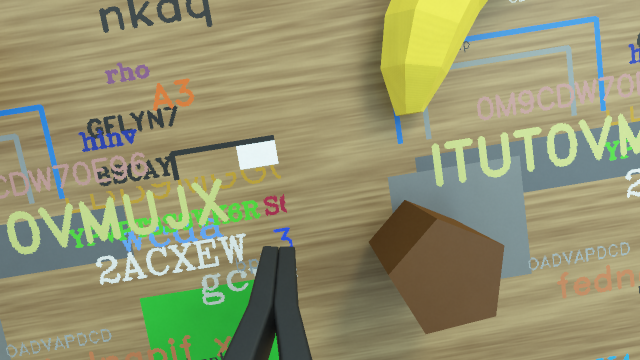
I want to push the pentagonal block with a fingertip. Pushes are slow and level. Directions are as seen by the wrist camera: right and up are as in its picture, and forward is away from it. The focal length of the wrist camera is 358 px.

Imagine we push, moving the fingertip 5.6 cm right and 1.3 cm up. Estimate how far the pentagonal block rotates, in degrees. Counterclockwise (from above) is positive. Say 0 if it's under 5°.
-29
